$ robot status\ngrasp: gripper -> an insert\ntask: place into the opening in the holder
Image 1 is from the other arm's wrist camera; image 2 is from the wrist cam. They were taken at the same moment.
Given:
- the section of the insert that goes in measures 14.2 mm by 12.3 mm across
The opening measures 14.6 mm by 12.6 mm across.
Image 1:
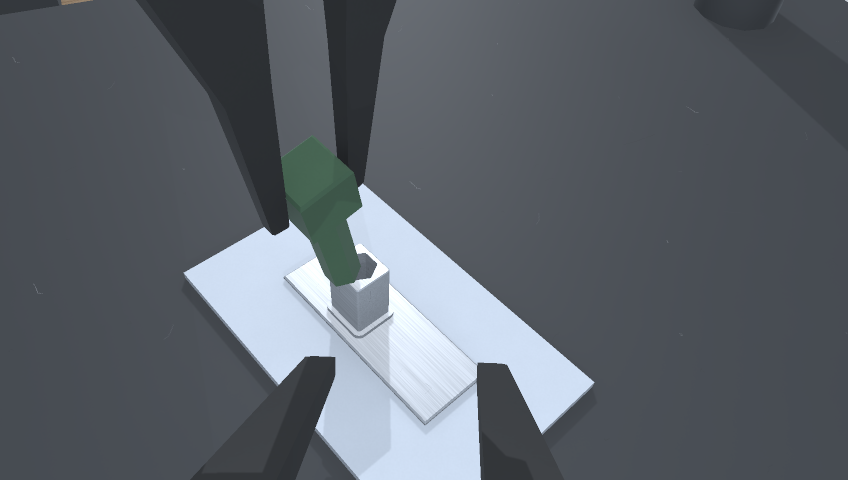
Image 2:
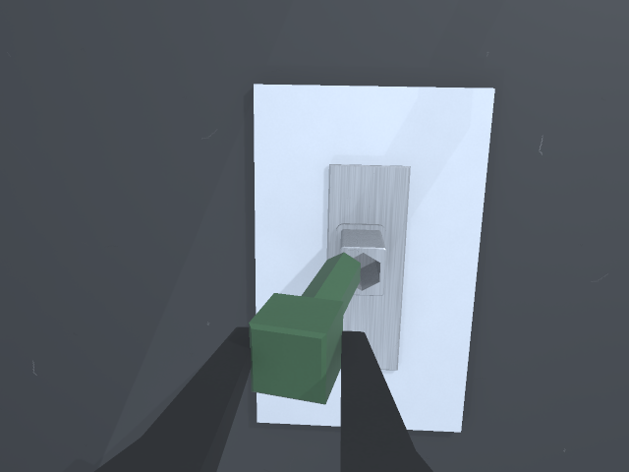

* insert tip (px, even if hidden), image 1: (342, 271)
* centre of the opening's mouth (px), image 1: (358, 266)
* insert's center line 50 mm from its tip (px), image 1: (316, 200)
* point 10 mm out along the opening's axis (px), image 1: (358, 249)
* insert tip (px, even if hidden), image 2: (344, 269)
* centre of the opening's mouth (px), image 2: (362, 271)
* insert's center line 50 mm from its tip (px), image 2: (304, 335)
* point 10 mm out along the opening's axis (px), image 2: (363, 280)
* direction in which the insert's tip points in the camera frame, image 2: [0.27, -0.30, 0.92]
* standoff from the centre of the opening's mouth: 0.001 m
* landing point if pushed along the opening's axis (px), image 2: (344, 268)
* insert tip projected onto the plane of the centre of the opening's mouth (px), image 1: (343, 273)
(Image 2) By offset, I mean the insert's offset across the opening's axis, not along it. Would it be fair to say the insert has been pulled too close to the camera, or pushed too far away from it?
pulled
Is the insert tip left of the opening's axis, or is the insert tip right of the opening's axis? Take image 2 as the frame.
left
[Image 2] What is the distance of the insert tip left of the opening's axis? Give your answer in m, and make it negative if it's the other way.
0.007
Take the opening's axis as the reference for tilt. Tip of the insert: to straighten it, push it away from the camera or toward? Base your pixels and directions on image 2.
Away
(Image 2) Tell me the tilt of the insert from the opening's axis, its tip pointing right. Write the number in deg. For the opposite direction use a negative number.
13
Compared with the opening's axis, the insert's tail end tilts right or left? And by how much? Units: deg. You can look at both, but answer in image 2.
left, 13°
